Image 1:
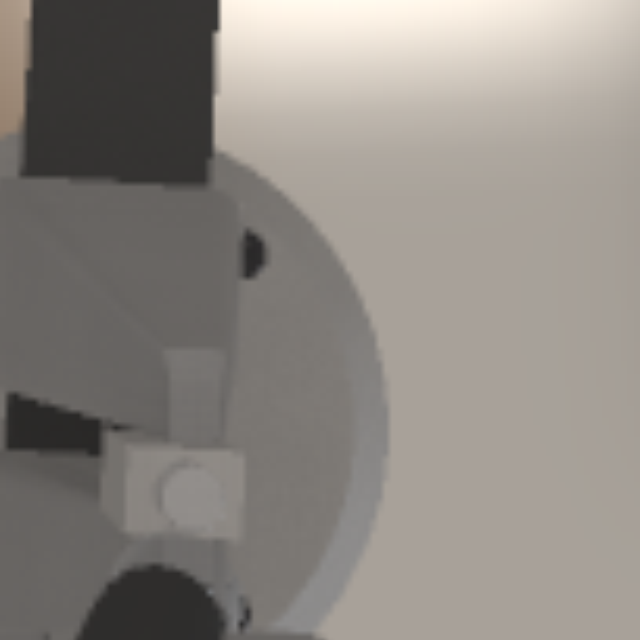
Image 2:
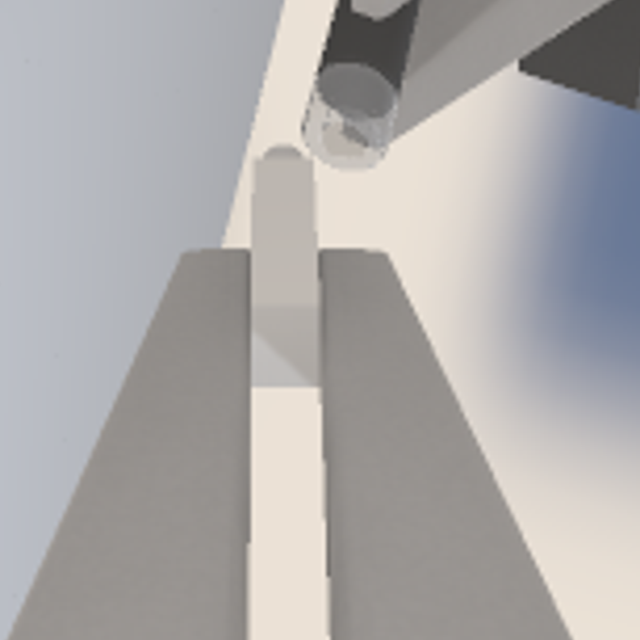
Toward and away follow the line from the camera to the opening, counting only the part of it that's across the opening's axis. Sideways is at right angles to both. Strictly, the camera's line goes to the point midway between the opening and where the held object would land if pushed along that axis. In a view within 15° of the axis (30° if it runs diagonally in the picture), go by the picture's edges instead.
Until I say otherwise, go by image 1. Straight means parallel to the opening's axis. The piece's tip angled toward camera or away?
toward
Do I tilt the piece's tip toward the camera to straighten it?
No.
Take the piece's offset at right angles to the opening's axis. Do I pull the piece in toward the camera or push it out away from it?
Push it out away from the camera, 4.7 mm.
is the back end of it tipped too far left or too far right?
left
